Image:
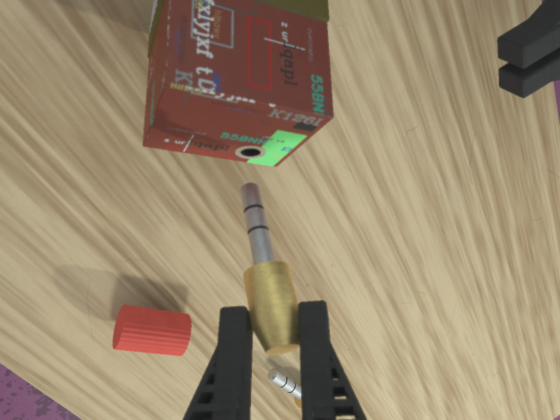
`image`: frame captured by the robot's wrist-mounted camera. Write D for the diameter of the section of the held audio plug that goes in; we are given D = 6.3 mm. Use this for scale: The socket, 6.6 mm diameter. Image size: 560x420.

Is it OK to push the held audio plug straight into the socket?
No. Tilt the held audio plug's rear end 9 degrees left and 16 degrees farther from the camera, pivoting on its tip. Shift the held audio plug 0.6 mm right. Then push it straight in.
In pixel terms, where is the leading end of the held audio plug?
(249, 186)
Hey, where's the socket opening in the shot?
(250, 152)
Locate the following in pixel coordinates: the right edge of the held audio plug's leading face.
(255, 185)
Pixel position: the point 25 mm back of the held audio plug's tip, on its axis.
(263, 256)
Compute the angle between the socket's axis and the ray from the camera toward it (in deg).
66
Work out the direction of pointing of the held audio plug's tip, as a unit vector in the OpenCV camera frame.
[-0.19, -0.82, 0.53]
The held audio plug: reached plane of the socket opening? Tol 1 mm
no
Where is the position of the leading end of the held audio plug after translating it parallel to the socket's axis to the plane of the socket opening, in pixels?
(248, 152)
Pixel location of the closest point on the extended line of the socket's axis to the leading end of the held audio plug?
(250, 186)
